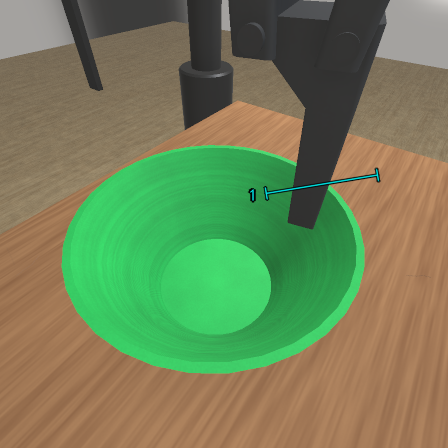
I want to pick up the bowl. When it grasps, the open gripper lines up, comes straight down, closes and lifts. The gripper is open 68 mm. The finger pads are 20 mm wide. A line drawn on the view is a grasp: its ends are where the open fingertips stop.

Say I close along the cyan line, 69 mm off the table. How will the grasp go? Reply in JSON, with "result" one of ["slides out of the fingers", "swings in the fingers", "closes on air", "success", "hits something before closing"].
{"result": "closes on air"}
